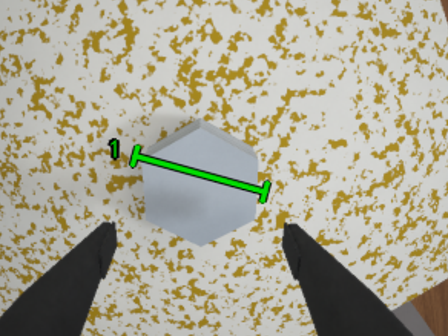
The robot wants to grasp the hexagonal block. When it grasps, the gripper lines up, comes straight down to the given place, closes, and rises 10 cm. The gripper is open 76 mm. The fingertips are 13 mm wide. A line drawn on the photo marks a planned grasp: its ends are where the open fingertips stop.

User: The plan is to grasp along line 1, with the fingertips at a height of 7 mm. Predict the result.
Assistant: It's held firmly, and lifts cleanly.
